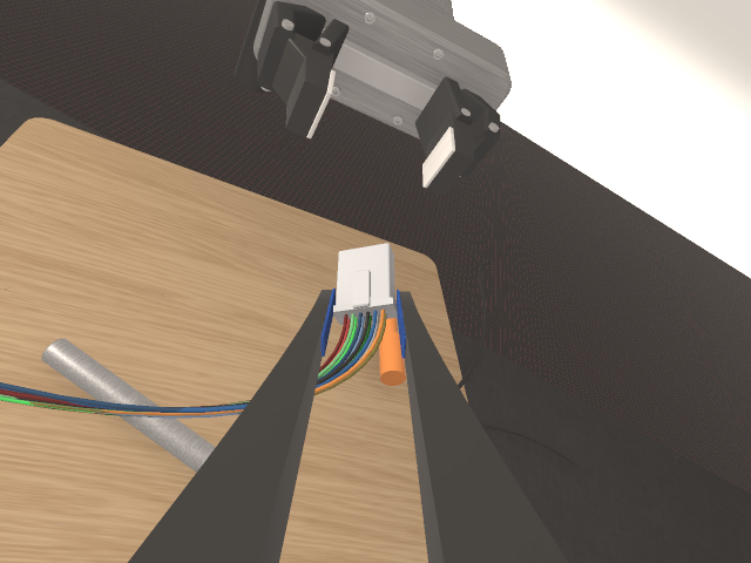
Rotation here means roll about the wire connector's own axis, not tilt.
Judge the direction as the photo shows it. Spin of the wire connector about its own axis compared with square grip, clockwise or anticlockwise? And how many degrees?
17 deg anticlockwise

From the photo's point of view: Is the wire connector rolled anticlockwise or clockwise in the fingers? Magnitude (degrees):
17 deg anticlockwise

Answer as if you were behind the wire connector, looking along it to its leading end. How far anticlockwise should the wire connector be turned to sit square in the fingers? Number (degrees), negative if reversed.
-17
